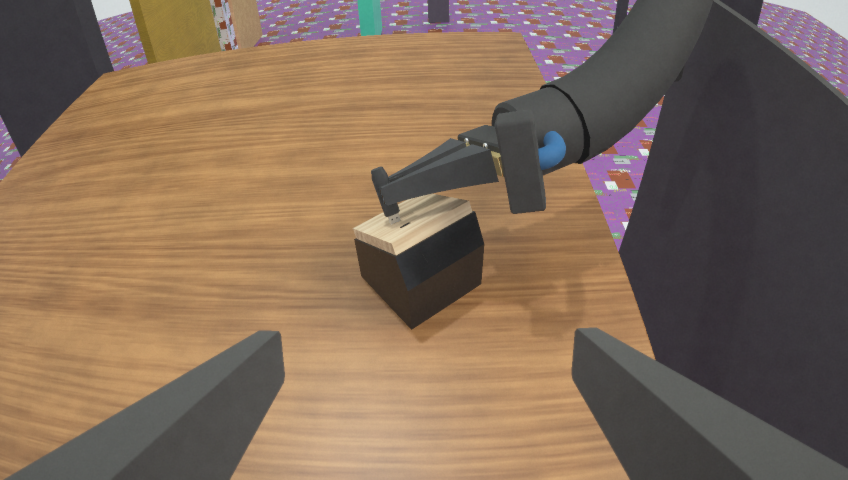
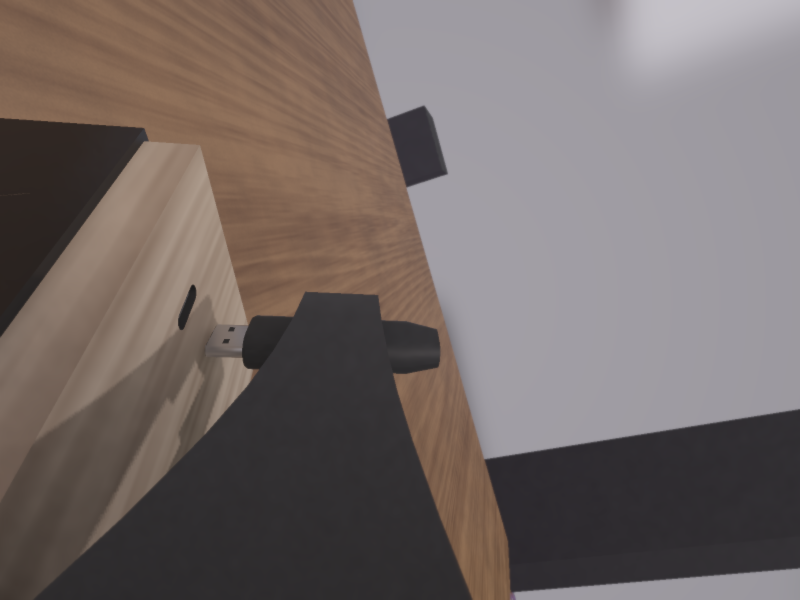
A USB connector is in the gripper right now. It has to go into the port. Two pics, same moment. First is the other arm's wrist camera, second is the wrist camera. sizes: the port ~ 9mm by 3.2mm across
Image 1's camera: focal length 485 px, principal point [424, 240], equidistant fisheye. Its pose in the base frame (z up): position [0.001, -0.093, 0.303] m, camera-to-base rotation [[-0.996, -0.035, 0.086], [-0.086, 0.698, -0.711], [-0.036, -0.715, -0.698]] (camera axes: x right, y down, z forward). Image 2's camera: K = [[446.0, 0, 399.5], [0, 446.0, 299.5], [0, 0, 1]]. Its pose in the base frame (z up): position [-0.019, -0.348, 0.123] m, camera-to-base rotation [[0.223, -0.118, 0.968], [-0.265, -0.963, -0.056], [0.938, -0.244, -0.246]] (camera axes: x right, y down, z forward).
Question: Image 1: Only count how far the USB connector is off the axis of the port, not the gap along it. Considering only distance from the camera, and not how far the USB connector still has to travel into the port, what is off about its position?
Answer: It is too far from the camera

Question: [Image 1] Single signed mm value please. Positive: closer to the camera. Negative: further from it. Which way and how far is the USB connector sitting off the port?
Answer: -9

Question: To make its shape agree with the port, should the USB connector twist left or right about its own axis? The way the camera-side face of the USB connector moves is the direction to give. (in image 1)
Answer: right

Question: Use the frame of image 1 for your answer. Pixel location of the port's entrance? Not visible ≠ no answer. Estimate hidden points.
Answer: [405, 225]

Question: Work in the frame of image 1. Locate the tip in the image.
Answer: [395, 222]

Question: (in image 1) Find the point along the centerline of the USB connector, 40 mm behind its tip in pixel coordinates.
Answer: [377, 171]

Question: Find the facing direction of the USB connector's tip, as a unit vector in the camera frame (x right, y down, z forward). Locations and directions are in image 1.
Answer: [0.29, 0.87, 0.39]

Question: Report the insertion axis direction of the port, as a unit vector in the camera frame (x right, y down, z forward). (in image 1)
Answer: [0.29, 0.87, 0.39]

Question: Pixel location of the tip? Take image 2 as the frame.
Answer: [211, 339]

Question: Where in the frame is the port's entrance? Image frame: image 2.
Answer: [187, 306]

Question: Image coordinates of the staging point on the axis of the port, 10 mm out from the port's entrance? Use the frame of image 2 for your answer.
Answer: [249, 309]

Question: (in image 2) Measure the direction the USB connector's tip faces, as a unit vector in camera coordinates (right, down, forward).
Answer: [-1.00, -0.04, -0.07]

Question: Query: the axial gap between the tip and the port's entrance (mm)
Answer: 1 mm

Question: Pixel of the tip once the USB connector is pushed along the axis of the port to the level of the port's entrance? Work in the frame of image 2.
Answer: [205, 339]

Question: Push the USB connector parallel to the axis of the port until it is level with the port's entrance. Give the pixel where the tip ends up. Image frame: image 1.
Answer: [395, 223]

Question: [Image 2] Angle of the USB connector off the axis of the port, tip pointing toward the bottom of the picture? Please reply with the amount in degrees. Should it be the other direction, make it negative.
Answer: 0

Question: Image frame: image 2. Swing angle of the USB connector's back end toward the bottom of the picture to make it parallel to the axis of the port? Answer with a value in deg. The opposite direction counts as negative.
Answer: 0
